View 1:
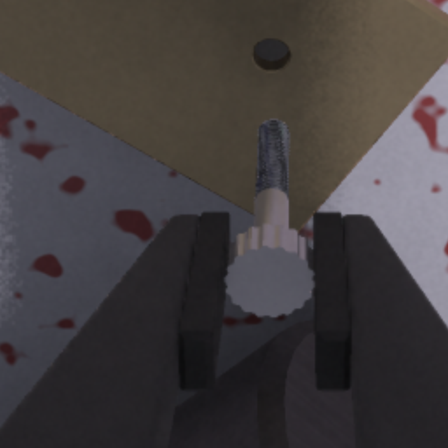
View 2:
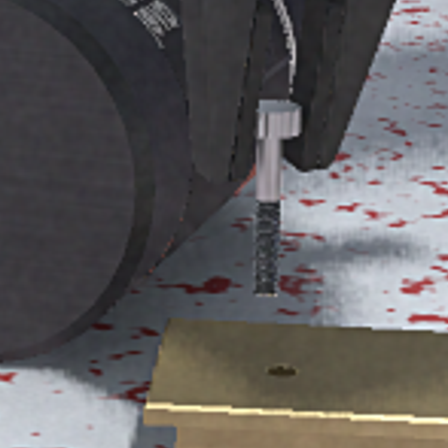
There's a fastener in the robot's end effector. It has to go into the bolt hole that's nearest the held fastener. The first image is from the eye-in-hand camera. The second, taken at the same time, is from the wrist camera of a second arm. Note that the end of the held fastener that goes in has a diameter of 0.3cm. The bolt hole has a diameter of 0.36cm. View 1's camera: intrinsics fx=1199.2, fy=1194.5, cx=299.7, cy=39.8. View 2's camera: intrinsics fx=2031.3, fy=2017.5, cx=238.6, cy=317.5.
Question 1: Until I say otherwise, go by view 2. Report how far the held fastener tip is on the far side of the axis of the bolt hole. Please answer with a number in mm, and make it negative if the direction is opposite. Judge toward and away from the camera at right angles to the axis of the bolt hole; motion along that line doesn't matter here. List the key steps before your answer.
View 2: tip at x=265, y=293, bolt hole at x=282, y=370
View 1: tip at x=273, y=131, bolt hole at x=271, y=55
Let g be the gap along the axis, d the offset away from view 2's camera, and s the offset to the right in view 2
s ≈ -2.3 mm
In view 2 it looks 9.0 mm out along the axis: 0.94 g + 0.35 d = 9.0
In view 1 it looks 7.2 mm out along the axis: 0.47 g + 0.76 d - 0.45 s = 7.2
Solving: g = 8.5 mm, d = 2.8 mm
Final answer: 2.8
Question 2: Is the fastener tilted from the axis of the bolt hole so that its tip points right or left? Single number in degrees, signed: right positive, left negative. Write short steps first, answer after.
Tip at x=265, y=293
20 mm back along its center line: x=270, y=125
If it were straight, that would be at x=272, y=126
The difference has a component of 2.2 px left
At about 8.84 px/mm, that's 2.2 / 8.84 = 0.2 mm
Its back end leans asin(0.2 / 20) = 1° that way, so its tip points right
Final answer: 1
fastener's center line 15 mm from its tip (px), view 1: x=271, y=226
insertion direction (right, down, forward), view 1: [0.00, -0.46, 0.89]
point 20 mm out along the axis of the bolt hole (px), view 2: x=289, y=206
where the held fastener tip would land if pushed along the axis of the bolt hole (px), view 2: x=262, y=361
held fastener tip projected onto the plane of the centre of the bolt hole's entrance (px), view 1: x=275, y=87
